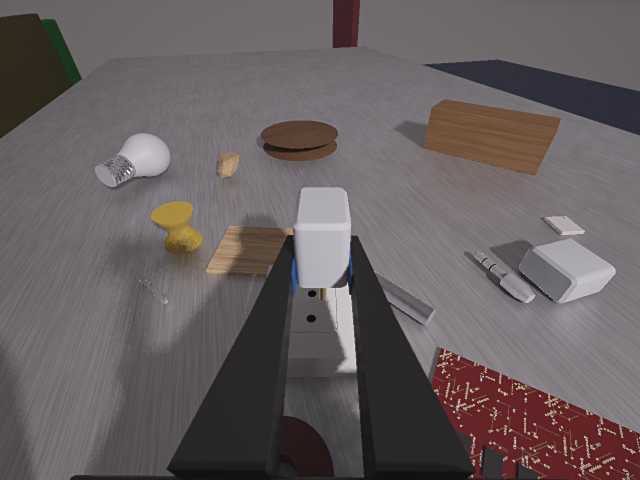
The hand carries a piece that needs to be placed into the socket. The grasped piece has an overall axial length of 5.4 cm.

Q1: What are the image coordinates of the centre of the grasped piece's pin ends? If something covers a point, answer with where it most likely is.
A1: [322, 286]
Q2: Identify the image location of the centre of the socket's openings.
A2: [311, 305]
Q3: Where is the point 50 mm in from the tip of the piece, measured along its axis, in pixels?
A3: [322, 211]
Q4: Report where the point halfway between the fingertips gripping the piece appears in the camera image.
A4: [322, 243]
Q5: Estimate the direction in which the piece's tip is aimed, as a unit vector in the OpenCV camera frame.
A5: [0.01, 0.81, 0.58]
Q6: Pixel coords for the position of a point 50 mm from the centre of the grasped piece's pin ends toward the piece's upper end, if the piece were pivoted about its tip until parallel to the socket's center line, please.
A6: [322, 214]
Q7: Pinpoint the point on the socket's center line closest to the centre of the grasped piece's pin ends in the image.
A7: [311, 286]
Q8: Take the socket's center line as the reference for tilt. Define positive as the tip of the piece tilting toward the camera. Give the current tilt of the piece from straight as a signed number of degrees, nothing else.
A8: 4
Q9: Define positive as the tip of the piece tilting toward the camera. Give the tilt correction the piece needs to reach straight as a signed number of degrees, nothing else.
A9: -4
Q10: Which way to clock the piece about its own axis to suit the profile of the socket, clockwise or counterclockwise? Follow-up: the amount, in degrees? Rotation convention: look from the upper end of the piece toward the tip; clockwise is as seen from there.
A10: 0°
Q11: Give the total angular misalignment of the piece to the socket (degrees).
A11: 4°
